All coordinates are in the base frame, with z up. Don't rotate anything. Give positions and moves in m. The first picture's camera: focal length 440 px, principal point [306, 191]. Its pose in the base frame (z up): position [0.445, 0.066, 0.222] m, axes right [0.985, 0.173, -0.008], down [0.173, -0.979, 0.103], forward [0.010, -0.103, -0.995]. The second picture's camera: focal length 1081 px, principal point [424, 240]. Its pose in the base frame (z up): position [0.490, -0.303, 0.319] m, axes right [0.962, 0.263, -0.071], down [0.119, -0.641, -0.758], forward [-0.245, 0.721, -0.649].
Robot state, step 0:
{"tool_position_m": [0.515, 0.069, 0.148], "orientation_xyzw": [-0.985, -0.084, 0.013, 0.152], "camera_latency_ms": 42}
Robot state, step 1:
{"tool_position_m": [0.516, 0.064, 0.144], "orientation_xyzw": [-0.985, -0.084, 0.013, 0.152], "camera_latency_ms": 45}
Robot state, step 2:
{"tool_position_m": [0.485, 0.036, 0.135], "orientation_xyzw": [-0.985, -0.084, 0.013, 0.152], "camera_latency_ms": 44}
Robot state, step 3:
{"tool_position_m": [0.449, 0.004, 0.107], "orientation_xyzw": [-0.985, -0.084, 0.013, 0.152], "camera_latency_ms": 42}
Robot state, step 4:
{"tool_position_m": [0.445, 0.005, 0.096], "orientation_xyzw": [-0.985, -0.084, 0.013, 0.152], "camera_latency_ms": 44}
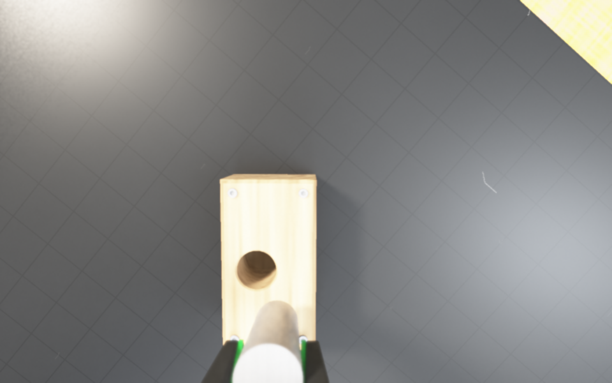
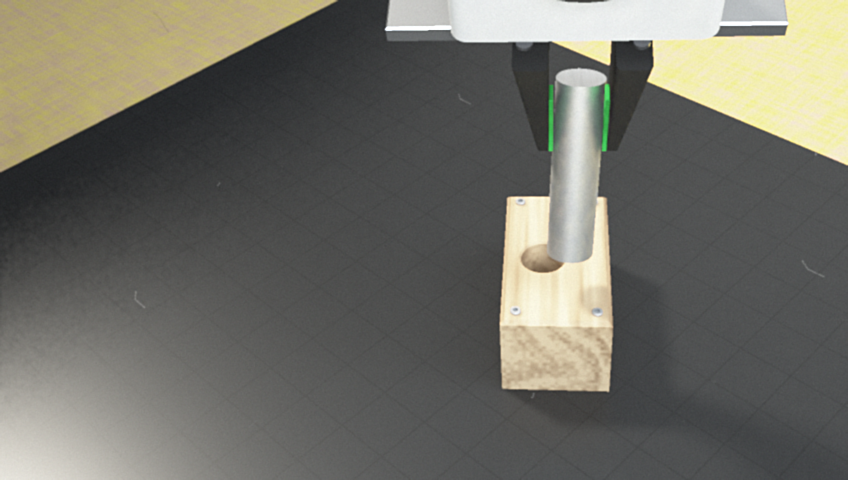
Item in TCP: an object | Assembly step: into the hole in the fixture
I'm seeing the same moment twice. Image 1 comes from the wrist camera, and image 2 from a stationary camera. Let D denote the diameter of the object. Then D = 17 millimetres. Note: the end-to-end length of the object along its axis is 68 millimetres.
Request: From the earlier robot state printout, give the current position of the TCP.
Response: [0.445, 0.005, 0.096]

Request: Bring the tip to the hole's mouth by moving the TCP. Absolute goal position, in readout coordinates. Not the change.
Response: [0.432, 0.019, 0.079]

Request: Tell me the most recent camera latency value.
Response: 44 ms

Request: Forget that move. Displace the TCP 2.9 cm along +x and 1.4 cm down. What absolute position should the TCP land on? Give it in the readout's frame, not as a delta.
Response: [0.474, 0.005, 0.082]
